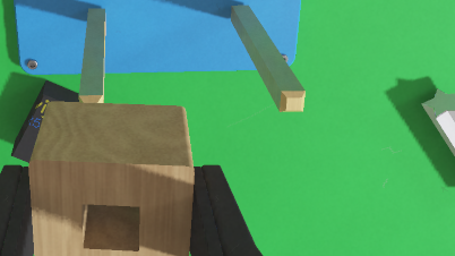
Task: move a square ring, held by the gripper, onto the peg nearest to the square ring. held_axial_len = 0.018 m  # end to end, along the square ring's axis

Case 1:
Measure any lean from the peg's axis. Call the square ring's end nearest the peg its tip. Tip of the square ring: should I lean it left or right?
Left.
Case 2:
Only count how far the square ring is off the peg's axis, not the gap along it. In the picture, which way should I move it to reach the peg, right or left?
left
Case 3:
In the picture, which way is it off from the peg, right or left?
right
